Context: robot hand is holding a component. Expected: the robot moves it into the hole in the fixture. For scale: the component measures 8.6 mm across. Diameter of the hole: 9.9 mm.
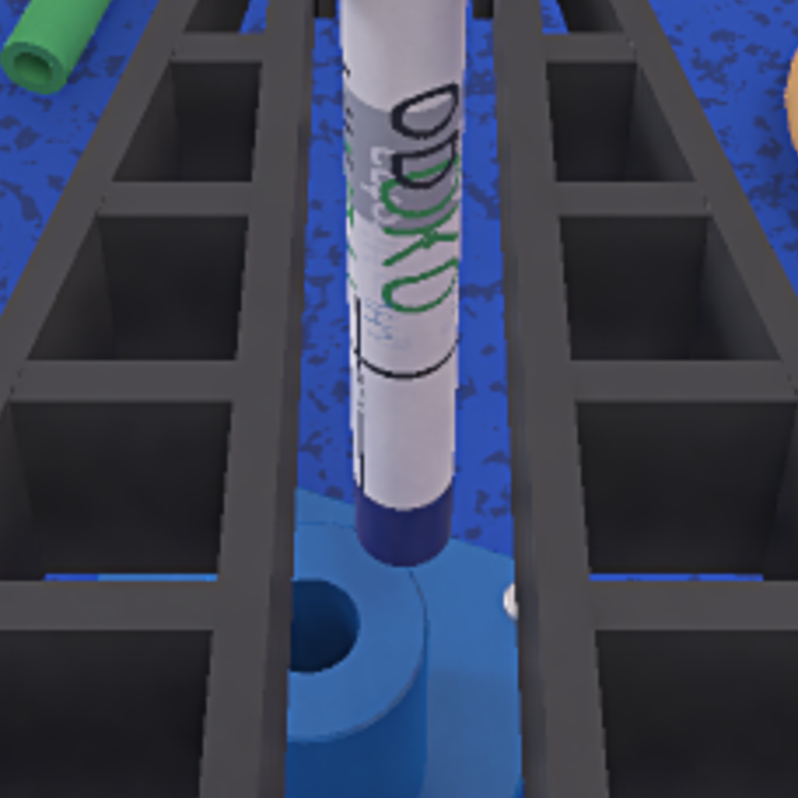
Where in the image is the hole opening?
(308, 625)
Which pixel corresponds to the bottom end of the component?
(403, 530)
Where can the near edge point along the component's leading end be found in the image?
(405, 563)
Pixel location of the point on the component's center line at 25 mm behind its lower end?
(403, 359)
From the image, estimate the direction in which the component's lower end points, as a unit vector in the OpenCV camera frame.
[0.00, 0.76, 0.65]
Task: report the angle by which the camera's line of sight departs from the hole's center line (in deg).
30
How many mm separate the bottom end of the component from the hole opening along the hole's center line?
19.4 mm
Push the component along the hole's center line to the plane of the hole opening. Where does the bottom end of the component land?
(403, 643)
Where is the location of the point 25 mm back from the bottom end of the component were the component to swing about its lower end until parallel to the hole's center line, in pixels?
(403, 359)
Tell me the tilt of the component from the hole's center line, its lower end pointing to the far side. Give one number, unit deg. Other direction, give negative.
0
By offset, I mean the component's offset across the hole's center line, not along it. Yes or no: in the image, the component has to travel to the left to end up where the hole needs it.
Yes
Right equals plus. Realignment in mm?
-9.0 mm
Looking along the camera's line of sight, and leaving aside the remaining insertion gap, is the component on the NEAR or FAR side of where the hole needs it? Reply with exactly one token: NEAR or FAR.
NEAR
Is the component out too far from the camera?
No
